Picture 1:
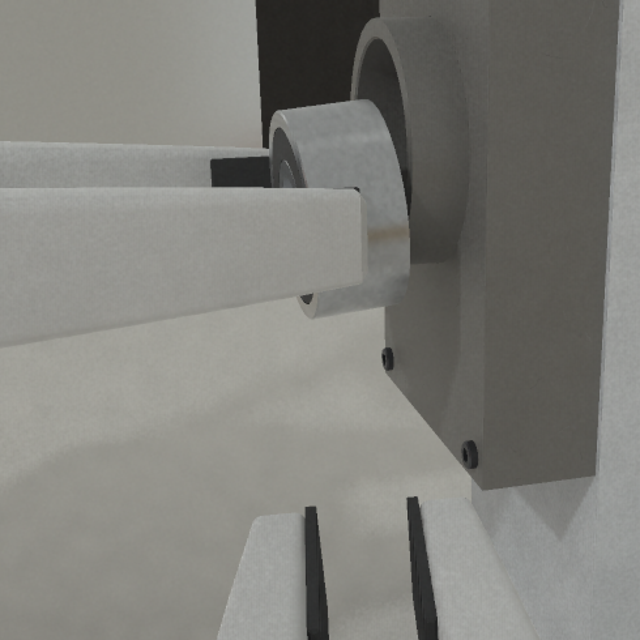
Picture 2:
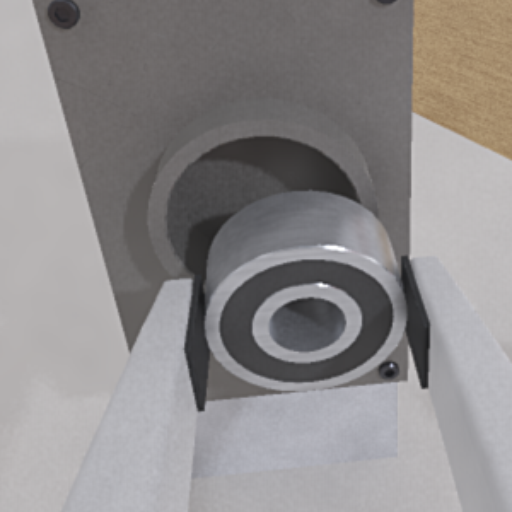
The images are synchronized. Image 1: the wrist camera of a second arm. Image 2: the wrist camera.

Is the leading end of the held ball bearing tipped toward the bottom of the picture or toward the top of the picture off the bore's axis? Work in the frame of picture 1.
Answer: up
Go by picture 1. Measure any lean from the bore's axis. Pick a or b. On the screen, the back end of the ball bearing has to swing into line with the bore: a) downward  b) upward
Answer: b
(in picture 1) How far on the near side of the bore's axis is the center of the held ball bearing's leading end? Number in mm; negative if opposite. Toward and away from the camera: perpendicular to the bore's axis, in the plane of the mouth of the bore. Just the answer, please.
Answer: 5.1
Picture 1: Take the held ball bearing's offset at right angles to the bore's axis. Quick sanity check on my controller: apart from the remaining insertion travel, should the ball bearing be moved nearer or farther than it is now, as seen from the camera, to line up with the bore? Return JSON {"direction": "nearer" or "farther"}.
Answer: {"direction": "farther"}
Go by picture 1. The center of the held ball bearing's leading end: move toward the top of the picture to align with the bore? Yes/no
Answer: yes
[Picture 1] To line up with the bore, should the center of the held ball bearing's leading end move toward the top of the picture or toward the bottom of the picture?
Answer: up
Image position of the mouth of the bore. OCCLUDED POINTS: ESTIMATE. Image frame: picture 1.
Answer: (378, 145)
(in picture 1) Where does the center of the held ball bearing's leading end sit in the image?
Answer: (378, 203)
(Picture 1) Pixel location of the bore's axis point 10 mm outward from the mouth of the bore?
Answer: (330, 147)
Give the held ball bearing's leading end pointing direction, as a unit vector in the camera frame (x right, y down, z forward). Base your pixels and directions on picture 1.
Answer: [0.95, -0.19, 0.24]
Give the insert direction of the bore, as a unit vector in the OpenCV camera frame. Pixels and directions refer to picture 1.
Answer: [0.96, -0.10, 0.25]
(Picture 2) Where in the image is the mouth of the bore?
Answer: (264, 224)
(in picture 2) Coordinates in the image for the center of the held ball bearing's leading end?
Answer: (301, 266)
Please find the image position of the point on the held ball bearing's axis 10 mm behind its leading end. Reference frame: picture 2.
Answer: (304, 298)
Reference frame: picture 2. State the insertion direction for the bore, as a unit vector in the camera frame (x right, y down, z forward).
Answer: [-0.08, -0.50, 0.86]
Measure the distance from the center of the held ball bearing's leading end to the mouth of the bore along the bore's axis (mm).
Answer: 2.0
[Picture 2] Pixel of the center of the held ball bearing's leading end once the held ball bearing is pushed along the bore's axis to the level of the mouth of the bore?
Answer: (300, 261)
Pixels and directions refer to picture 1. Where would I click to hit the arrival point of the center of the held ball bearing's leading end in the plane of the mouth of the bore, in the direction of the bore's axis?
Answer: (388, 202)
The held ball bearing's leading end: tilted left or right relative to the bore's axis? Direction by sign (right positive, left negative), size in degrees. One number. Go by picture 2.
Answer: -1
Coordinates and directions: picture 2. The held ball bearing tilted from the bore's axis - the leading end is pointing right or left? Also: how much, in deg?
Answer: 1° left
